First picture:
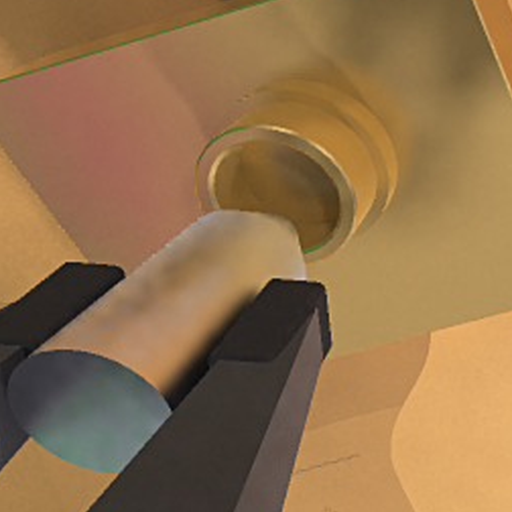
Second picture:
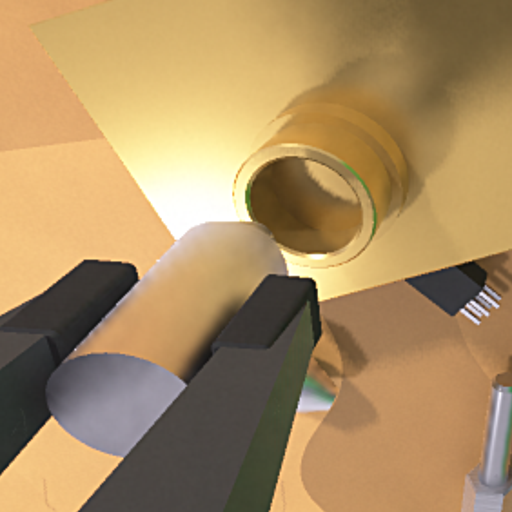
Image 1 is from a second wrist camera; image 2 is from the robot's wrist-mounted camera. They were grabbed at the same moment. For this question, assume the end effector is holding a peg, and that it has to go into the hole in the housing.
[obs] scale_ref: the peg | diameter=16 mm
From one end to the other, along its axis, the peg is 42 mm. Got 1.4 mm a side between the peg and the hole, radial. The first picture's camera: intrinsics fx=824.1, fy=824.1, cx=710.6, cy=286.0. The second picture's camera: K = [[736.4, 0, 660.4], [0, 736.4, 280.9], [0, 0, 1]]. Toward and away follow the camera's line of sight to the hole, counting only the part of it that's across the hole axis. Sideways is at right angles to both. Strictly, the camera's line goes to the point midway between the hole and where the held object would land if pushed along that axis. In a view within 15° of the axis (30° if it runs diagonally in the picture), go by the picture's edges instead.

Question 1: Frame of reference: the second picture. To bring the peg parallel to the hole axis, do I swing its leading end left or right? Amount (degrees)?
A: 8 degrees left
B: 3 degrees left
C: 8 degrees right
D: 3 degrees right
D

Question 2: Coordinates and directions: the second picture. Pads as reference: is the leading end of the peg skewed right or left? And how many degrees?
Left, 3 degrees

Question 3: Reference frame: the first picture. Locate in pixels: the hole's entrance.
(276,199)

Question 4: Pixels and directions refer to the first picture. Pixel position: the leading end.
(276,232)

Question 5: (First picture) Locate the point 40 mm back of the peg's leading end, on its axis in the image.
(105,402)

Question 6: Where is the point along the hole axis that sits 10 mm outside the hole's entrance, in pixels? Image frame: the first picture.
(249,228)

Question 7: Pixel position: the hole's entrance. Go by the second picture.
(305,209)

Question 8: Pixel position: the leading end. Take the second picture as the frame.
(254,237)

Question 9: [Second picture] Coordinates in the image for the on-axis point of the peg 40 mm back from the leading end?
(134,397)

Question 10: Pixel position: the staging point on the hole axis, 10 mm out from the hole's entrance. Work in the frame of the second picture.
(283,235)

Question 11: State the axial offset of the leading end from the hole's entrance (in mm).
11.2 mm

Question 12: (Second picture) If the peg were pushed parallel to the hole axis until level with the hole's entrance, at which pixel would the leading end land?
(280,208)

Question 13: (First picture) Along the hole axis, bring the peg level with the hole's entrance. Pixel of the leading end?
(303,200)
